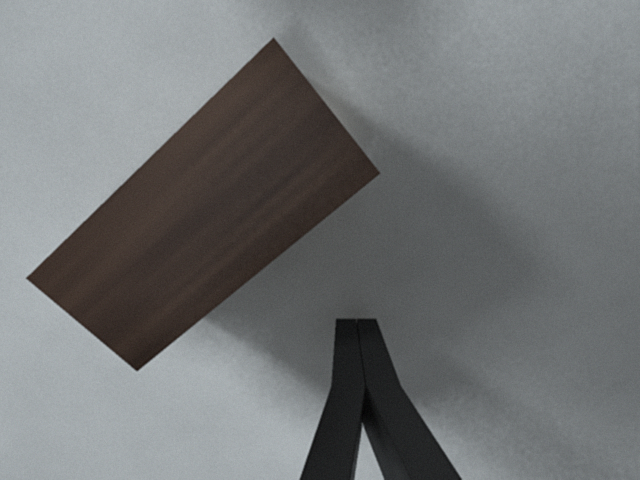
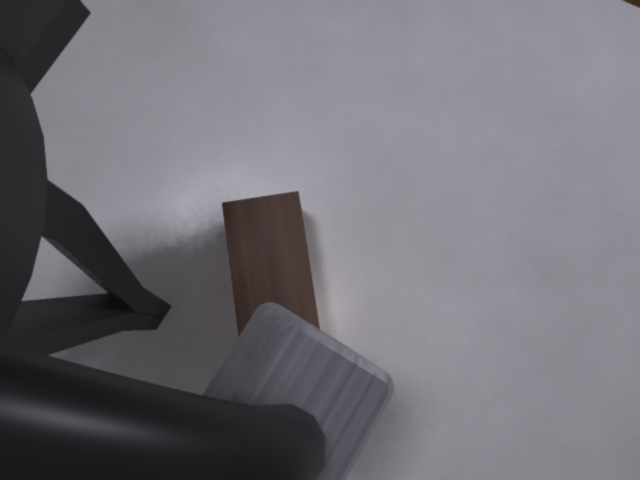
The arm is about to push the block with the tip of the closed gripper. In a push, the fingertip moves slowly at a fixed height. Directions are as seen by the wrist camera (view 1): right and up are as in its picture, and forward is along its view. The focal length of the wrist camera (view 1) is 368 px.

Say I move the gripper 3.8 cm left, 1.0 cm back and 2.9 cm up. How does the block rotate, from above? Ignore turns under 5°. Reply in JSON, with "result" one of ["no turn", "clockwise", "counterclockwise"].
{"result": "clockwise"}
